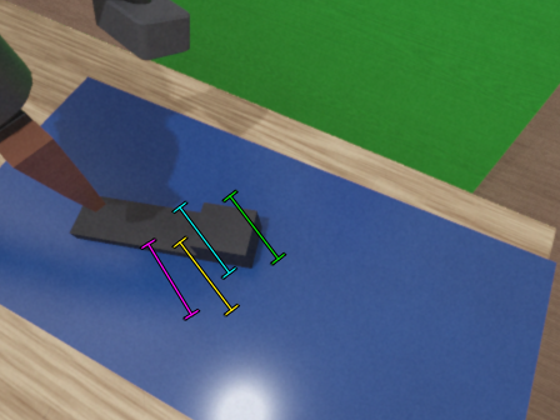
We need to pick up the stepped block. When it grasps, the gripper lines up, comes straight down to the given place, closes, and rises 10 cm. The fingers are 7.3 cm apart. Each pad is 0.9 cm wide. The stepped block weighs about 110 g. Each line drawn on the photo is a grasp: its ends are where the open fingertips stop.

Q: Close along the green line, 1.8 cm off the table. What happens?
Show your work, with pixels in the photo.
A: Open fingertips: [230, 196] and [278, 258]
Way in: clear.
The fingers overlap it by 1.8 cm from their tips.
They meet a corner or a slope.
That's too steep for friction to hold.
Answer: It slips out as the fingers close.
